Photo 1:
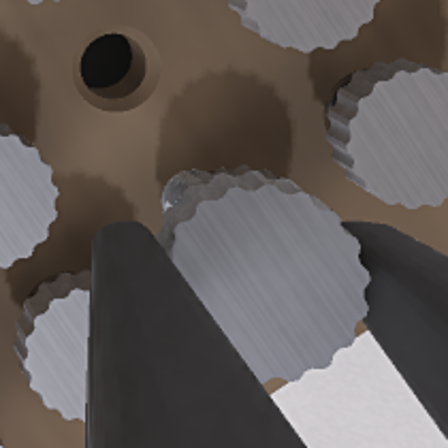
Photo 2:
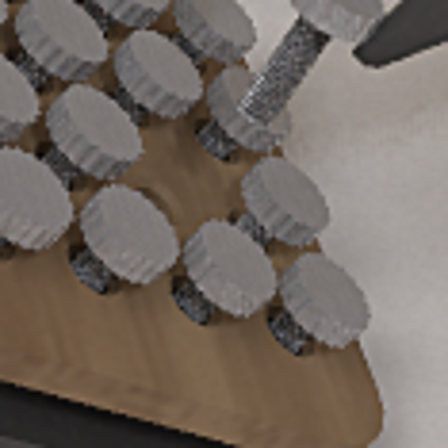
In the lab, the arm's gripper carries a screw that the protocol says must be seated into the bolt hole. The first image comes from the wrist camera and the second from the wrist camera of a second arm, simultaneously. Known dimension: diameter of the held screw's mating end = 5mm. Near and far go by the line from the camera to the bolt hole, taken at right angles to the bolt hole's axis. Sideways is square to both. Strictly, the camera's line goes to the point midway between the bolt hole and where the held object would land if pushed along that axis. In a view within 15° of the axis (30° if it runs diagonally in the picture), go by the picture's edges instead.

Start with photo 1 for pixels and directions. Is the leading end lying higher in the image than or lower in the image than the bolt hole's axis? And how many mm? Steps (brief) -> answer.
Leading end at (194, 201), bolt hole at (116, 68)
Gap along the axis ≈ 20.4 mm
Pushed straight in, it lands at (110, 128)
Its miss has a component of 60.1 px down in the image
Scale that way ≈ 10.98 px/mm
Offset = 60.1 / 10.98 = 5.5 mm
Answer: lower, 5.5 mm
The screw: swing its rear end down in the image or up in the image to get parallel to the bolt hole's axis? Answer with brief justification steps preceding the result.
Leading end at (194, 201)
10 mm back along its center line: (226, 238)
If it were straight, that would be at (249, 248)
The difference has a component of 9.3 px up in the image
At about 14.55 px/mm, that's 9.3 / 14.55 = 0.6 mm
Its rear end leans asin(0.6 / 10) = 3° that way, so its leading end points down in the image
Answer: down
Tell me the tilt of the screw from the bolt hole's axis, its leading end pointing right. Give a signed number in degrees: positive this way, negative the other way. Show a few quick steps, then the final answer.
Leading end at (194, 201)
10 mm back along its center line: (226, 238)
If it were straight, that would be at (249, 248)
The difference has a component of 23.1 px left
At about 14.89 px/mm, that's 23.1 / 14.89 = 1.6 mm
Its rear end leans asin(1.6 / 10) = 9° that way, so its leading end points right
Answer: 9
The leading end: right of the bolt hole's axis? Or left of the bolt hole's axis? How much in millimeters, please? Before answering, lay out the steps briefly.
Leading end at (194, 201), bolt hole at (116, 68)
Gap along the axis ≈ 20.4 mm
Pushed straight in, it lands at (110, 128)
Its miss has a component of 4.3 px left
Scale that way ≈ 11.15 px/mm
Offset = 4.3 / 11.15 = 0.4 mm
Answer: left, 0.4 mm
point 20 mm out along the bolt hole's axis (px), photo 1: (199, 127)
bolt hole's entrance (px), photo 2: (159, 201)
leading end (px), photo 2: (253, 114)
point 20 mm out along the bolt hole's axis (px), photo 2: (262, 99)
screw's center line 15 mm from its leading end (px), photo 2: (321, 18)
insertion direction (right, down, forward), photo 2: [-0.62, 0.63, 0.46]
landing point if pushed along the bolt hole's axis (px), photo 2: (147, 219)
